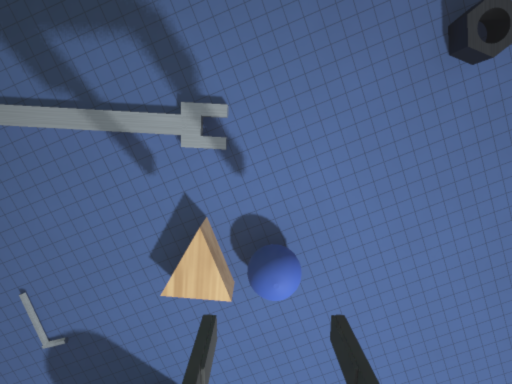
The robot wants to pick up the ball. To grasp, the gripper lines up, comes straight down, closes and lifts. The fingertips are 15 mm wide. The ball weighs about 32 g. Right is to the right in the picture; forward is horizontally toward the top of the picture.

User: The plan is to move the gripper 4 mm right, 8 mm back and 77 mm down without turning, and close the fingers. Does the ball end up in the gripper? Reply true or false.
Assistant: true

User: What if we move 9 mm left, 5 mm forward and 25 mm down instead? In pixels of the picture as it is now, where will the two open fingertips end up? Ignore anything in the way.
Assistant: [209, 292] and [306, 292]

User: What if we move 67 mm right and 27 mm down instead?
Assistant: [324, 298] and [420, 298]

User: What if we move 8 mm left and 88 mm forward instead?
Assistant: [195, 168] and [322, 169]

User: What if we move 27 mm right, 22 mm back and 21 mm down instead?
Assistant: [263, 334] and [360, 334]

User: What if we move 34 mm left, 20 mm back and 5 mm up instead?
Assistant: [154, 364] and [268, 365]

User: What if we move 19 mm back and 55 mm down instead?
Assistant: [228, 299] and [309, 299]
